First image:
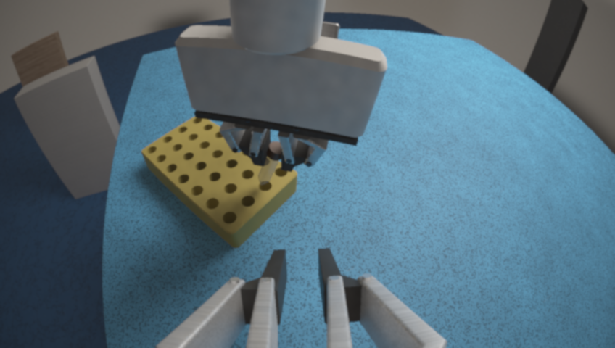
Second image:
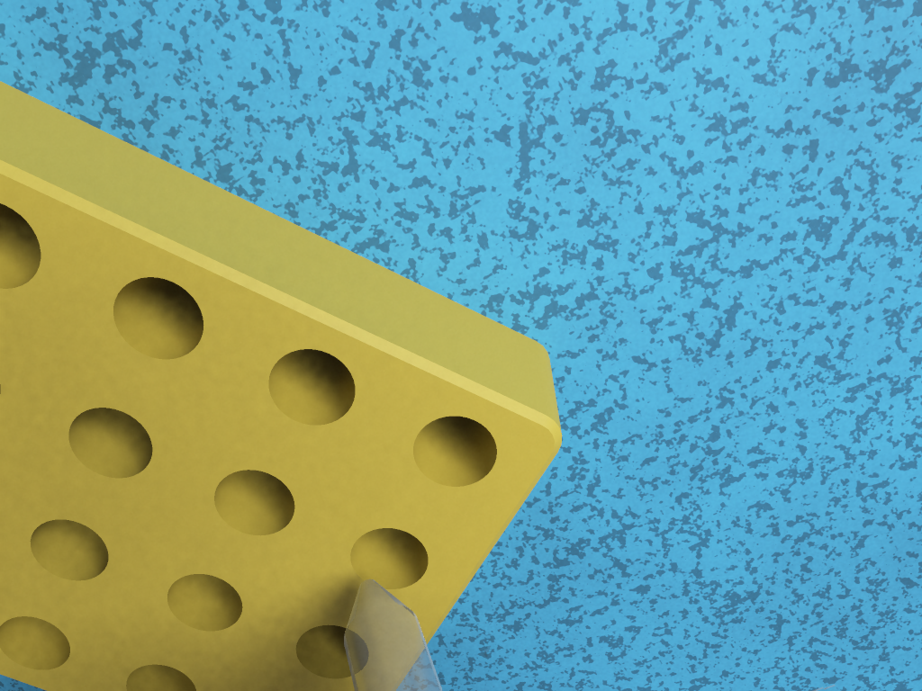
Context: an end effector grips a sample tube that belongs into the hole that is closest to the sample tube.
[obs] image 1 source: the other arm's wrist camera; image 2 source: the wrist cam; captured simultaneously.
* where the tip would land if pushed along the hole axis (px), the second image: [371, 567]
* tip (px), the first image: [261, 183]
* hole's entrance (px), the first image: [265, 186]
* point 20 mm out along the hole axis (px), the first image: [264, 171]
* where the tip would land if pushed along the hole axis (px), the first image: [261, 186]
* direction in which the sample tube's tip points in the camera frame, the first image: [-0.38, 0.58, 0.72]
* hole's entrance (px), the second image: [389, 559]
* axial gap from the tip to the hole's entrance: 4.5 mm

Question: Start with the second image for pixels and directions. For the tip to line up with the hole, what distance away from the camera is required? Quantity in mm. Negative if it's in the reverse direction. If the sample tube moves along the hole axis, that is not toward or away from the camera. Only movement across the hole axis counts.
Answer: -2.2
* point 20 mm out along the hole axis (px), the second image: [374, 653]
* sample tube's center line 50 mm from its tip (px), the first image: [276, 149]
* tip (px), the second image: [368, 586]
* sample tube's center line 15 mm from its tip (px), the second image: [388, 656]
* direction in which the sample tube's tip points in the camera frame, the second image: [-0.29, -0.43, 0.85]
